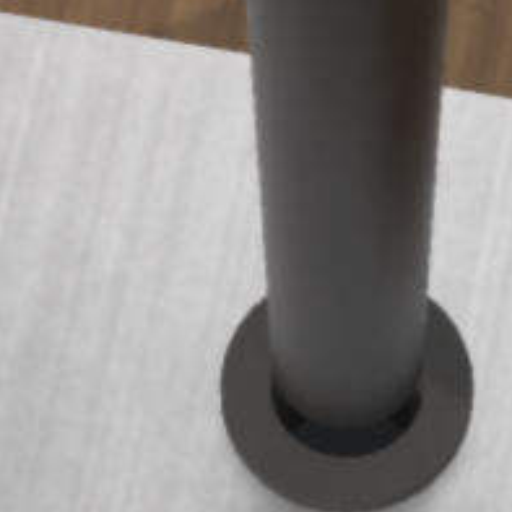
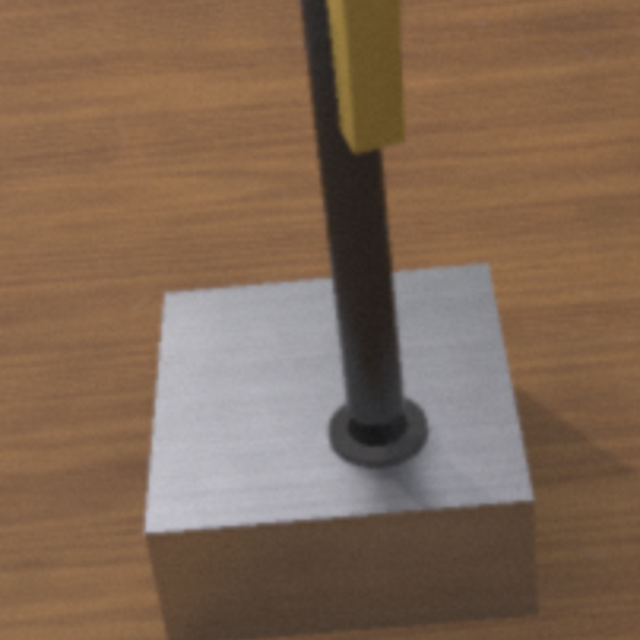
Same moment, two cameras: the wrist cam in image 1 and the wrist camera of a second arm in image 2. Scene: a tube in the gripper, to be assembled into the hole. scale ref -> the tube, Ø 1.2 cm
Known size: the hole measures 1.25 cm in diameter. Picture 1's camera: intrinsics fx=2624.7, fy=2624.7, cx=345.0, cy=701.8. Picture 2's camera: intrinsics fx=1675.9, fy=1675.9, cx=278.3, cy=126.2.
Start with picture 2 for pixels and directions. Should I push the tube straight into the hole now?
Yes. It's lined up and straight, so push it straight in.
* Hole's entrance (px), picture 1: (346, 385)
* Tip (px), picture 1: (347, 357)
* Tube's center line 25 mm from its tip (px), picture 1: (347, 217)
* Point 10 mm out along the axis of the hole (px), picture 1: (346, 335)
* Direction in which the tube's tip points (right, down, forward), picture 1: [0.00, 0.26, 0.97]
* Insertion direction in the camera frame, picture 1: [0.00, 0.26, 0.97]
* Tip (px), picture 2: (375, 405)
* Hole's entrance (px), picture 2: (377, 426)
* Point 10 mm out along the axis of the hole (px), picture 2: (373, 388)
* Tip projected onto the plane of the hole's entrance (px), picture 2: (378, 426)
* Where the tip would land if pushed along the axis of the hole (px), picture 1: (347, 384)
